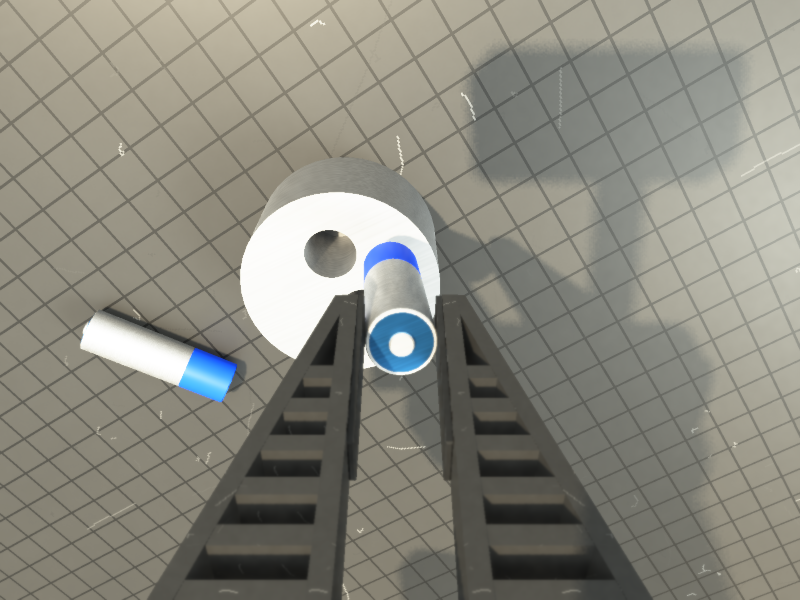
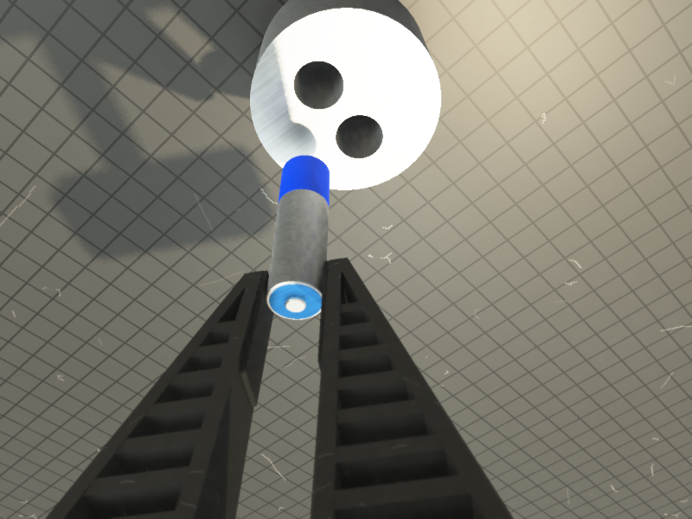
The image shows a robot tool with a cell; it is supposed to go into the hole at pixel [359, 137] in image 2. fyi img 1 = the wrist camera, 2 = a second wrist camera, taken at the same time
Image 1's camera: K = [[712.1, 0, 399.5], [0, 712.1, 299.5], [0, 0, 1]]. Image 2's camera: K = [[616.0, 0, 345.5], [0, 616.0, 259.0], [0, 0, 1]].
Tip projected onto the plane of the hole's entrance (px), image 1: [391, 246]
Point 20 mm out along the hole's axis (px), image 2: [362, 168]
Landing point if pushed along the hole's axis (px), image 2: [307, 153]
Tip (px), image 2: [306, 173]
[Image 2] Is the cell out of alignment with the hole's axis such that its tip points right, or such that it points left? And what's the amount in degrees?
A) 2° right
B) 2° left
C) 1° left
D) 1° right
A
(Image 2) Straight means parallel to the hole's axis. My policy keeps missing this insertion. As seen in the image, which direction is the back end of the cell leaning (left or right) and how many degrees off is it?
Left, 2 degrees
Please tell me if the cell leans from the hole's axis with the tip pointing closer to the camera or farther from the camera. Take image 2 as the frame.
Closer
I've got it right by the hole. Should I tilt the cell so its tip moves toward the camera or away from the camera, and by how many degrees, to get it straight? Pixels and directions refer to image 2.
Tip away from the camera, 9°
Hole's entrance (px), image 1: [330, 254]
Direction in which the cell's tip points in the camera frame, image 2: [0.01, -0.72, 0.70]
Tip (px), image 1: [390, 267]
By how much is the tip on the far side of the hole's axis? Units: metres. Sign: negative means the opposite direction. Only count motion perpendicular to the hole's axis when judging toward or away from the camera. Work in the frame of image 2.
0.005
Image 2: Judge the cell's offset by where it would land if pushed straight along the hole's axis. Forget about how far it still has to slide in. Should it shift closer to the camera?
Yes
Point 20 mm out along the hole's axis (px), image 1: [323, 287]
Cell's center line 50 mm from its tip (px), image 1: [401, 343]
